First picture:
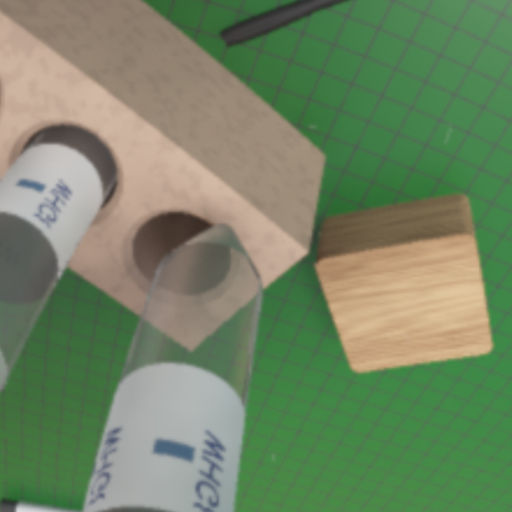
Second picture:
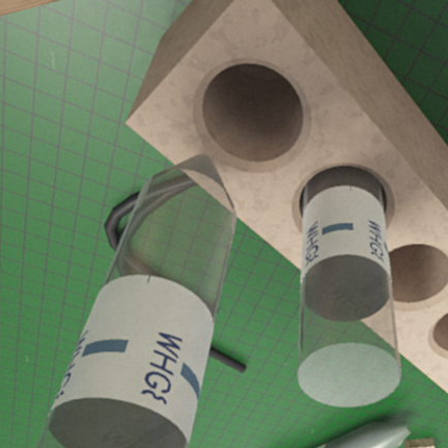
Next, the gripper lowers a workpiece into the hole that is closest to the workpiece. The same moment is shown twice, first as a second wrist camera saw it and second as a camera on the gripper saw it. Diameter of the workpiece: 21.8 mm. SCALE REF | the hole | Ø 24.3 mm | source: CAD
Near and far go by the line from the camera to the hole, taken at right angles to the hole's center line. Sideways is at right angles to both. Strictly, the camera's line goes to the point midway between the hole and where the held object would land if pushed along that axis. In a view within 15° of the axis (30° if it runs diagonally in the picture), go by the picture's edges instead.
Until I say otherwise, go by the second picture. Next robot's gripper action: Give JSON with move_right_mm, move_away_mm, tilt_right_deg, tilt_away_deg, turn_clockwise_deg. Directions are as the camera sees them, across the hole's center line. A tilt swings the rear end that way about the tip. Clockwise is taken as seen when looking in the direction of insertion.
{"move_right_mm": 9.5, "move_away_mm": -12.5, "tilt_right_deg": 2, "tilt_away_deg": -1, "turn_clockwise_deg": 0}
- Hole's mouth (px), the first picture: (179, 260)
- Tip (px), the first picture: (222, 233)
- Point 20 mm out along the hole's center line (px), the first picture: (158, 314)
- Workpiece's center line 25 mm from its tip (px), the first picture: (204, 304)
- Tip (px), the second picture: (203, 164)
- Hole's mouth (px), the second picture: (252, 120)
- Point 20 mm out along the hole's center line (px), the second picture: (245, 166)
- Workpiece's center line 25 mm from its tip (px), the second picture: (183, 227)
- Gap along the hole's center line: 0.0040 m
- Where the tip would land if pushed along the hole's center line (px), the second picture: (205, 155)
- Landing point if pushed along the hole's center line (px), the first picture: (226, 224)
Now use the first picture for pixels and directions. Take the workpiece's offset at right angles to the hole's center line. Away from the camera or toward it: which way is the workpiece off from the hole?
toward
